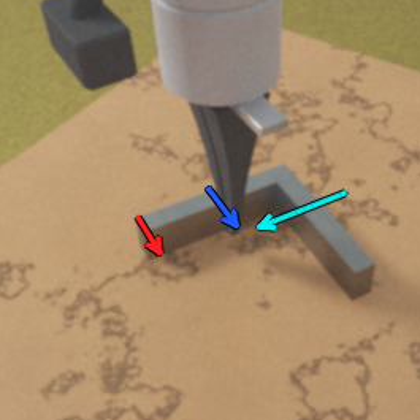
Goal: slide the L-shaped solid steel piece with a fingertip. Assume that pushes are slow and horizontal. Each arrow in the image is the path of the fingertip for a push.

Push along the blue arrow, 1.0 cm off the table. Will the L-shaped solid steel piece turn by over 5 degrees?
Yes
